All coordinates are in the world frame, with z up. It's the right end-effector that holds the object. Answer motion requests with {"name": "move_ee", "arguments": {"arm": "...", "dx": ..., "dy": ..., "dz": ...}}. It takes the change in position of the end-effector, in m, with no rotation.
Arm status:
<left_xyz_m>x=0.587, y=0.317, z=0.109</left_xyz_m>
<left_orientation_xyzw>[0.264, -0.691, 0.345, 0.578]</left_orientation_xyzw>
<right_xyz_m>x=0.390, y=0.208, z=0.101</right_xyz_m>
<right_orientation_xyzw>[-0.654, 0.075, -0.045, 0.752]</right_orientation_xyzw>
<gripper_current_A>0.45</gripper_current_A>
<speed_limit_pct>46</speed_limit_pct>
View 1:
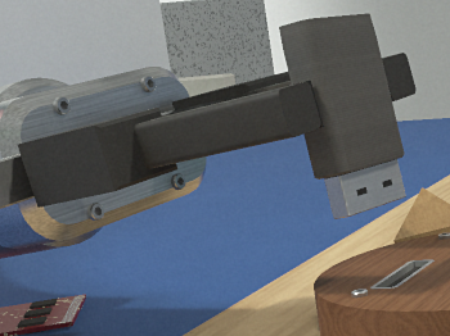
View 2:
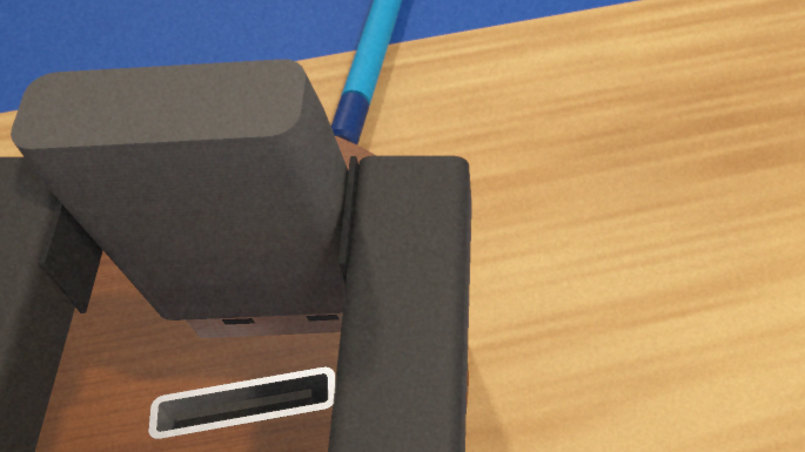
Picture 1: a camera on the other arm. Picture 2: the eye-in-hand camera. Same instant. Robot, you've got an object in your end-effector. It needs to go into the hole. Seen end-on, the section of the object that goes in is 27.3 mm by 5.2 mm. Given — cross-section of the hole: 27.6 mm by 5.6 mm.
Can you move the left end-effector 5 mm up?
{"name": "move_ee", "arguments": {"arm": "left", "dx": 0.000, "dy": 0.000, "dz": 0.005}}
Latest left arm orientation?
[0.264, -0.691, 0.345, 0.578]
